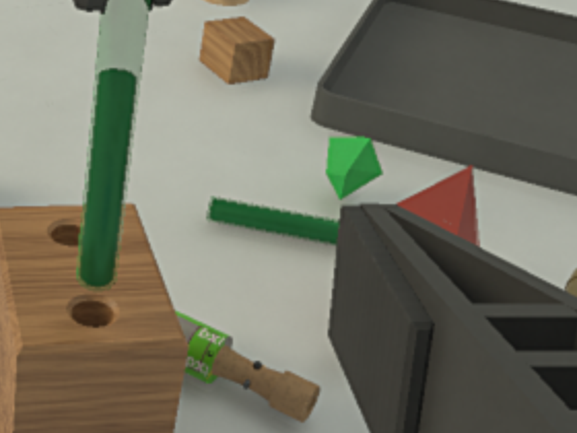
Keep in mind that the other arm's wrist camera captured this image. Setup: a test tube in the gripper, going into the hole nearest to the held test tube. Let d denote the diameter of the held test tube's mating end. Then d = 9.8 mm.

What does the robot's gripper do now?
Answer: It's lined up and straight, so guide it straight in.
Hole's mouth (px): [93, 310]
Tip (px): [95, 280]
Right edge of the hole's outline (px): [115, 312]
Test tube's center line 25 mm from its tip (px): [105, 193]
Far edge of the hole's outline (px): [94, 296]
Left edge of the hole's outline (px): [71, 307]
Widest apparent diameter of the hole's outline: 44 px
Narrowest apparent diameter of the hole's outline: 27 px
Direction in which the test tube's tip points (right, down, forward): [-0.08, 0.81, 0.58]
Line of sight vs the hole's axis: 52°
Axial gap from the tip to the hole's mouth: 9.5 mm
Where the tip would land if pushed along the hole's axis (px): [92, 311]
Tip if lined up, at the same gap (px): [96, 279]
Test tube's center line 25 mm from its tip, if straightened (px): [105, 192]
